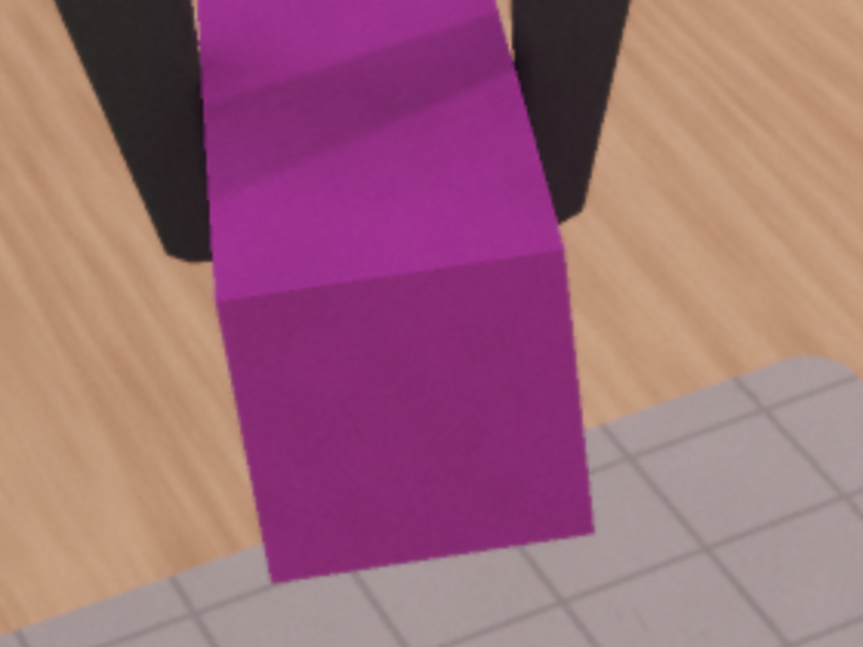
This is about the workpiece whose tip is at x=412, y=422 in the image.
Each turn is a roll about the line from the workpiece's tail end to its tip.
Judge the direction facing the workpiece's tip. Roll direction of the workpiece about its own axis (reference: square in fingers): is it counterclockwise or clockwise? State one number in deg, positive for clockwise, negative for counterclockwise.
-3
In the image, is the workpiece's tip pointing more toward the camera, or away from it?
Toward
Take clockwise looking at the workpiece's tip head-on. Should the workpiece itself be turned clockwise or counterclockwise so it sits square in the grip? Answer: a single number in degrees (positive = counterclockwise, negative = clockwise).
-3
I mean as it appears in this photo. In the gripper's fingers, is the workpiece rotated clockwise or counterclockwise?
Counterclockwise
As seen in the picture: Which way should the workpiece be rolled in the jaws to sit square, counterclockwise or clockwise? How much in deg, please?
3° clockwise
